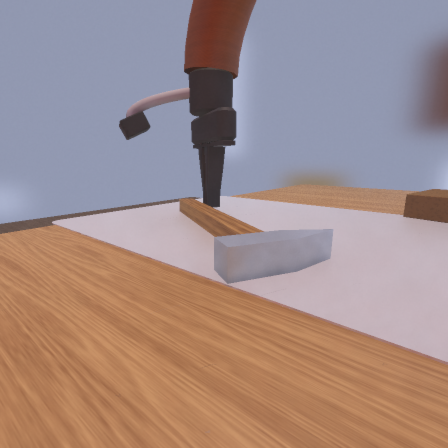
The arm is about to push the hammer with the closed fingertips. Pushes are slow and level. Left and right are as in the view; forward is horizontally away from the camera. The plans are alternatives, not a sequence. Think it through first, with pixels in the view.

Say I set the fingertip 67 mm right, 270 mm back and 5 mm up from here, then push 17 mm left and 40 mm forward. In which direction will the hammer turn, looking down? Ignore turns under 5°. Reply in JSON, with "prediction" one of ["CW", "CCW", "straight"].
Center of mass: [257, 245]
Path: [307, 277] to [267, 253]
Looking along the push, its line passes 1 mm left of the center of mass.
That leaves almost no lever to turn it.
Answer: {"prediction": "straight"}

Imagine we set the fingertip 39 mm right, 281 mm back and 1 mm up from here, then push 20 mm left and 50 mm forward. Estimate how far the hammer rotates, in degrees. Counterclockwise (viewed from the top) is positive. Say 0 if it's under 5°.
Center of mass: [257, 245]
Path: [260, 292] to [223, 259]
Looking along the push, its line passes 31 mm left of the center of mass.
Pushing on the left turns it clockwise.
Answer: -27

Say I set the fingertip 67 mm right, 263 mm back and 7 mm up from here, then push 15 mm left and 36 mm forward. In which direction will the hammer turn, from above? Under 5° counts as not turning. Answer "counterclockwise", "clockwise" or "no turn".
Center of mass: [257, 245]
Path: [303, 269] to [268, 249]
Looking along the push, its line passes 1 mm right of the center of mass.
That leaves almost no lever to turn it.
Answer: no turn
